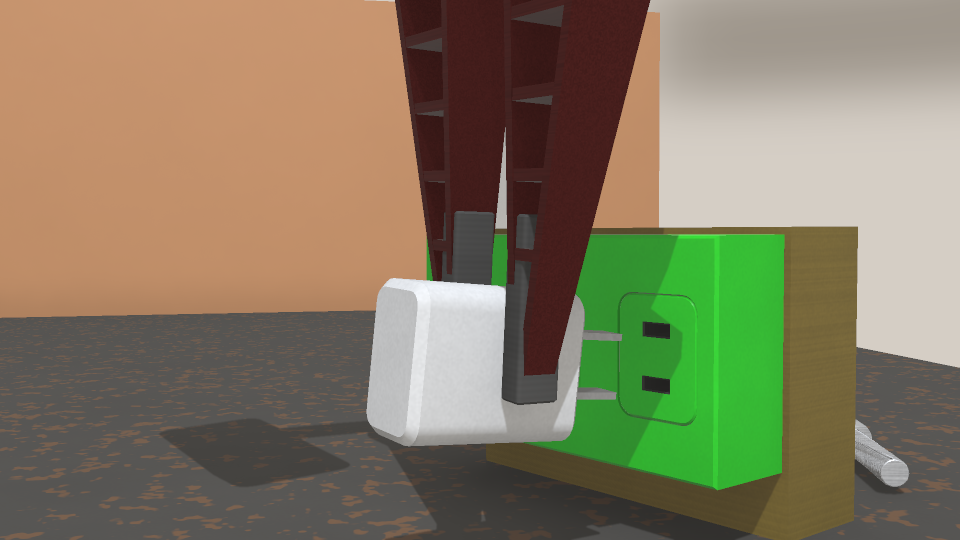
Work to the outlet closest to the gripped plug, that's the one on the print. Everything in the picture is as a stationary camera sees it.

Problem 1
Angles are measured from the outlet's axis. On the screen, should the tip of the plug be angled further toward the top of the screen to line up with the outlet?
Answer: Yes
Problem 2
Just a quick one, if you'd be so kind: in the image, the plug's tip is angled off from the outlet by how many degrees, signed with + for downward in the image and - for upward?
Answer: +6°
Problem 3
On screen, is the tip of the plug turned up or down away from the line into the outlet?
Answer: down
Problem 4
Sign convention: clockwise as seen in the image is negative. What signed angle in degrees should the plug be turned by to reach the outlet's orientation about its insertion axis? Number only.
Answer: 3
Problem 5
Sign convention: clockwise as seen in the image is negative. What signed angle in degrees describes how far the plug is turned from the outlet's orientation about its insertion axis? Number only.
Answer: -3
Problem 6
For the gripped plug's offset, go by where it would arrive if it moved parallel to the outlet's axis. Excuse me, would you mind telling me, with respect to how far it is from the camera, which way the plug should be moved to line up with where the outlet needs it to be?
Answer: Farther from the camera
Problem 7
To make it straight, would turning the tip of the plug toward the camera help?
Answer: No
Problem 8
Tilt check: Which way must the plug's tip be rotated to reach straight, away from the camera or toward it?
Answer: The tip must be rotated 4° away from the camera.
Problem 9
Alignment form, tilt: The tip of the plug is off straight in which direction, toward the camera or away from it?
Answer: The tip is off straight by 4° toward the camera.
